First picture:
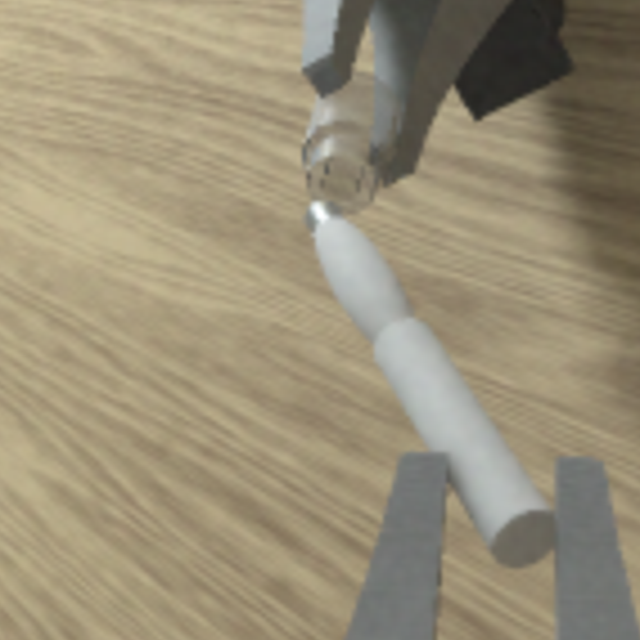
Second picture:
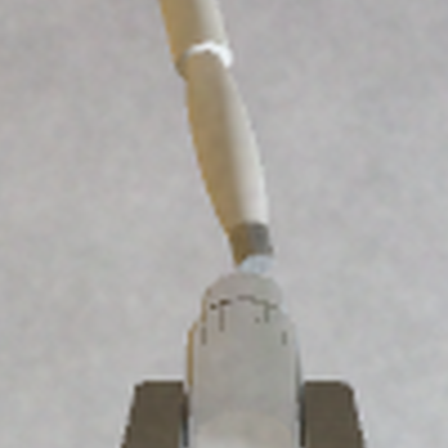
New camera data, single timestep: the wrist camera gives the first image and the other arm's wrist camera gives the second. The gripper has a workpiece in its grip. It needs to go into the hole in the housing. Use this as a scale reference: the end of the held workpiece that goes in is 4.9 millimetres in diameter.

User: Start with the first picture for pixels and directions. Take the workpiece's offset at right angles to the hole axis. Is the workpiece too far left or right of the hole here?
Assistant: left
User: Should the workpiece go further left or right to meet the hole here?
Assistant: right
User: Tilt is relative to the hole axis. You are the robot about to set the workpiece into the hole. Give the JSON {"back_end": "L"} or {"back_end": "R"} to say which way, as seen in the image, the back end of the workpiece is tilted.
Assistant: {"back_end": "R"}
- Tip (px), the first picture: [321, 215]
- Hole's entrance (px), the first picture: [341, 185]
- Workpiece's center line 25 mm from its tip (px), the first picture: [383, 313]
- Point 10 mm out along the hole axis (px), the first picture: [333, 222]
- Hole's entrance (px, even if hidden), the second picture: [244, 305]
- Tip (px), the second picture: [256, 265]
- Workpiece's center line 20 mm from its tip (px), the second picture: [222, 135]
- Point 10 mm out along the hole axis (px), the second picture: [244, 254]
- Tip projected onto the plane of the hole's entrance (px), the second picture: [256, 312]
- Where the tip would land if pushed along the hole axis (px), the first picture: [328, 180]
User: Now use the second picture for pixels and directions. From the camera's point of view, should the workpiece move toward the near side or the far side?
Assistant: Toward the near side.
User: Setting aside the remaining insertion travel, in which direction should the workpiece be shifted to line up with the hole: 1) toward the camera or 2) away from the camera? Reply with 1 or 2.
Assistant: 1
